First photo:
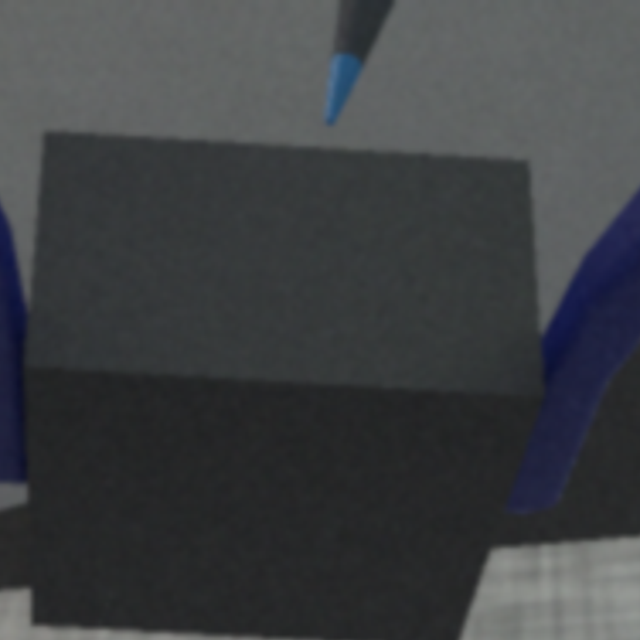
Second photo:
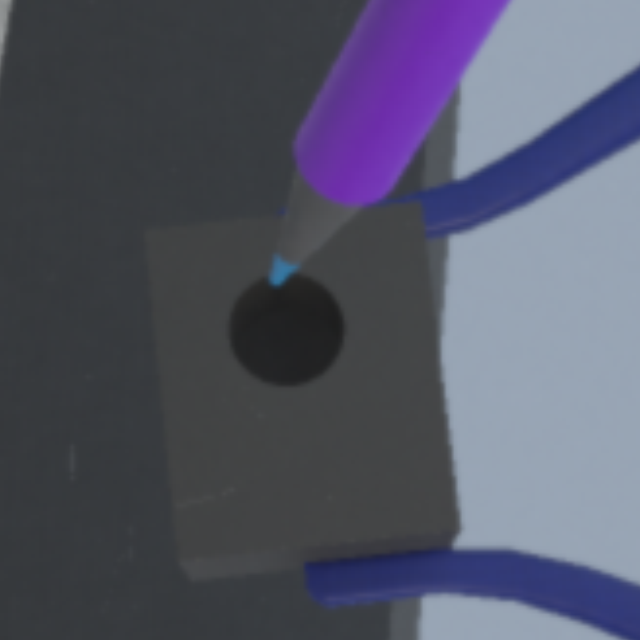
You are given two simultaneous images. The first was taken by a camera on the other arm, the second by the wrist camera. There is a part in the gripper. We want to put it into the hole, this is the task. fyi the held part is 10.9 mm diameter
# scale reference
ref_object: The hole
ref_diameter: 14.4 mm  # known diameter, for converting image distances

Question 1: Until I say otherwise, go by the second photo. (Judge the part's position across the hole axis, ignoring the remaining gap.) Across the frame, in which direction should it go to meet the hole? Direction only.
right

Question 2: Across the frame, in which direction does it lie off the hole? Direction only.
left

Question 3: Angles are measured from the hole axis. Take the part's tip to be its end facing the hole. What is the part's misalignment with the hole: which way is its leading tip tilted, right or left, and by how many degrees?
Left, 17 degrees

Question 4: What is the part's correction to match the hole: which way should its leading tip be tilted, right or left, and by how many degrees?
Right, 17 degrees

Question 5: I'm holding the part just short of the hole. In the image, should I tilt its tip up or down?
Up
